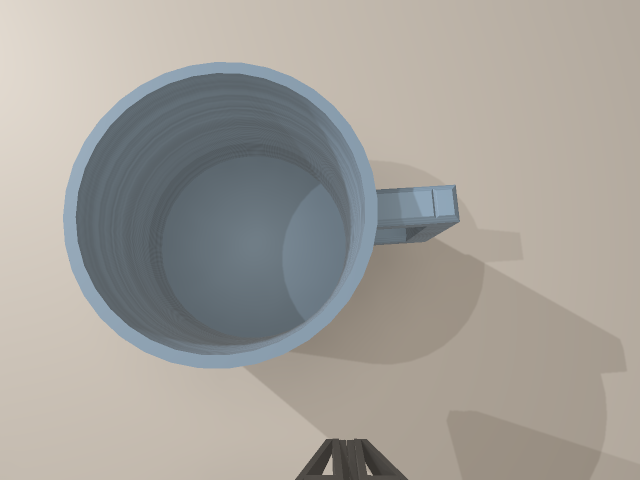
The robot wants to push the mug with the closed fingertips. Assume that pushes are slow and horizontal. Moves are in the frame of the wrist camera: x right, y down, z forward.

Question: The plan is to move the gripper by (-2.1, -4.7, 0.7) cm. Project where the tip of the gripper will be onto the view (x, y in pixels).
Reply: (270, 271)

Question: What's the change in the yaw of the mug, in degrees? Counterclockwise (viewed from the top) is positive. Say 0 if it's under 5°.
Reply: 0
